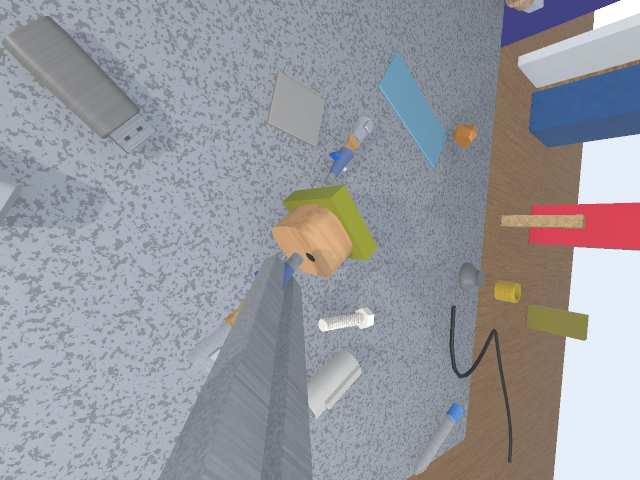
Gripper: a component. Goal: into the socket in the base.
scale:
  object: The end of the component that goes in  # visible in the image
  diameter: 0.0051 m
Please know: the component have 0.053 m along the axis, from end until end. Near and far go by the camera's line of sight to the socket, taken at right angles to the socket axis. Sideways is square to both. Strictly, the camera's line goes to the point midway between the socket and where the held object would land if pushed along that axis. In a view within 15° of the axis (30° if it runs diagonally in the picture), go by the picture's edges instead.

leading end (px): (298, 256)
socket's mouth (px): (310, 257)
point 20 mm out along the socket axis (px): (284, 285)
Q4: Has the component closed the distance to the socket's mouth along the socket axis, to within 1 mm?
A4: no
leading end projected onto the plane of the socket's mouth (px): (321, 233)
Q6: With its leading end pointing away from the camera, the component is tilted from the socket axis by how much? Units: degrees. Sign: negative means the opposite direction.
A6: -1
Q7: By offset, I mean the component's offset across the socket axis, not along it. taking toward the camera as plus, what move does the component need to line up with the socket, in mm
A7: -27 mm
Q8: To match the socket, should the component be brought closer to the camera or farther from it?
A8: Farther
